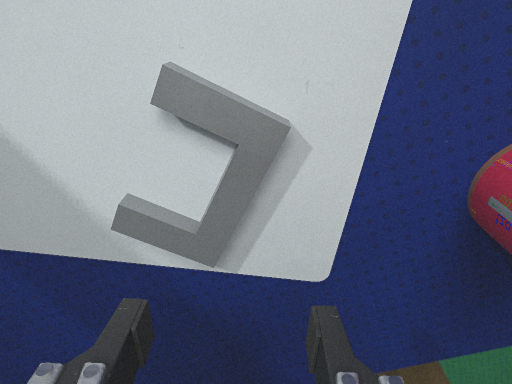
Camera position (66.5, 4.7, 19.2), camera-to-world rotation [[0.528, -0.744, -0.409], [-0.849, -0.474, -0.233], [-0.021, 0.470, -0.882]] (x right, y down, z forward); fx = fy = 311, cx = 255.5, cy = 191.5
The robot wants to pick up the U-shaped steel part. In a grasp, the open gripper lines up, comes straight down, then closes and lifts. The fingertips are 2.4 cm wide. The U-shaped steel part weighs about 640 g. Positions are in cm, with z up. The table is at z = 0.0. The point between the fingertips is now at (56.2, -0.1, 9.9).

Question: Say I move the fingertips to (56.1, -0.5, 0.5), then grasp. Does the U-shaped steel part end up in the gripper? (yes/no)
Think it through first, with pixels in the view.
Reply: Open fingertips: (197, 210) and (293, 214)
Their height above the table: 0.5 cm
Way in: a finger hits the U-shaped steel part at (191, 232).
Answer: no

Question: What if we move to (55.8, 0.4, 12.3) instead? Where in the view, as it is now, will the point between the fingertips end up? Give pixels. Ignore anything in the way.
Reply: (205, 375)

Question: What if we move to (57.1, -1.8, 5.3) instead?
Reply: (270, 255)

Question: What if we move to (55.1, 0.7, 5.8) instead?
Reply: (214, 265)

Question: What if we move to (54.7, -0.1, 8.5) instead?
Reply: (218, 313)
